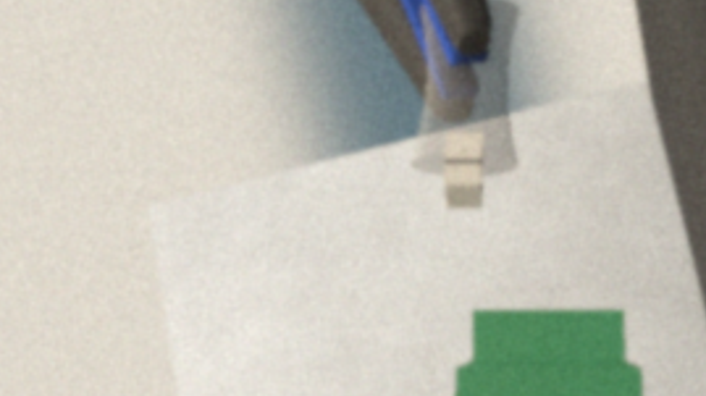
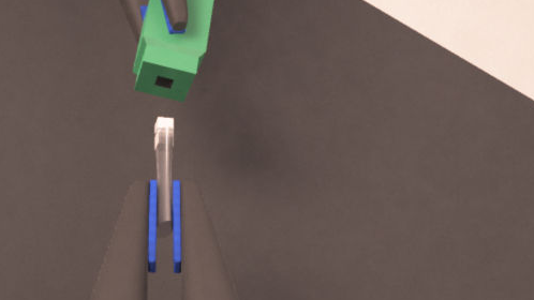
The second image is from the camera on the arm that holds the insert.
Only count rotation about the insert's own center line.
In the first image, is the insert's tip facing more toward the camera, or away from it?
toward
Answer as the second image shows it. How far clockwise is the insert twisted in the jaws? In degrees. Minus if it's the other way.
11
